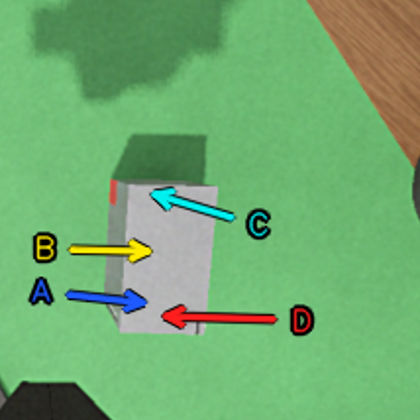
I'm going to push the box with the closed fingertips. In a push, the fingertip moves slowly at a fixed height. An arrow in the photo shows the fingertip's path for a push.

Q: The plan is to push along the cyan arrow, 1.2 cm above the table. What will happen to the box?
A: It slides, and turns counterclockwise by about 45° (seen from above).
